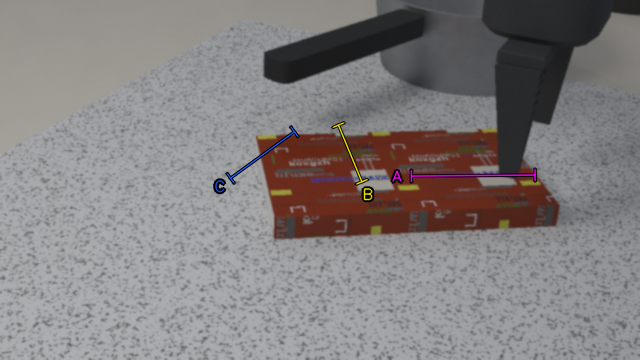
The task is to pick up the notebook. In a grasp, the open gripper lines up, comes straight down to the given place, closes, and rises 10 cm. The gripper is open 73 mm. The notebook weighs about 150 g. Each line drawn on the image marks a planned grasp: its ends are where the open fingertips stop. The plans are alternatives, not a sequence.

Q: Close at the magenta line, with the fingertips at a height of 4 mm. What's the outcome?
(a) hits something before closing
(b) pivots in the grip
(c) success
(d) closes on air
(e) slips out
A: a

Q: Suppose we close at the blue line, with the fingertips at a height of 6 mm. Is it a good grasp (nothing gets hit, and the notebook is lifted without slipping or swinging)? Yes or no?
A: No
